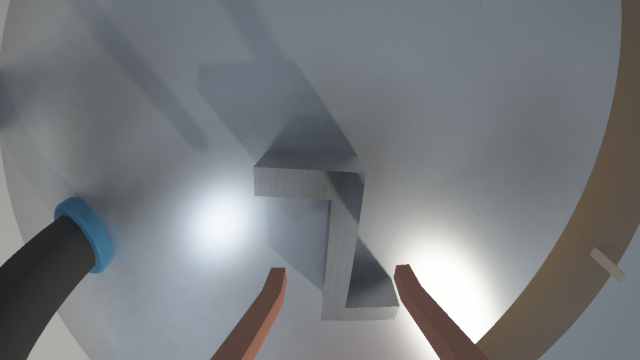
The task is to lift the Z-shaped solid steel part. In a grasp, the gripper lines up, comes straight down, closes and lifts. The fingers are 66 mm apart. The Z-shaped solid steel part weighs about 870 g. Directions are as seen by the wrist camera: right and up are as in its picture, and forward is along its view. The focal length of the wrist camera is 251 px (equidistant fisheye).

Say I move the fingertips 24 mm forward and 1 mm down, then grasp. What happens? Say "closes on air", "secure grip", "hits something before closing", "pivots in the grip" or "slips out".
secure grip

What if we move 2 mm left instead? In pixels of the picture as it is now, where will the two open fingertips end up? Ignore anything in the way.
(282, 274) and (391, 272)
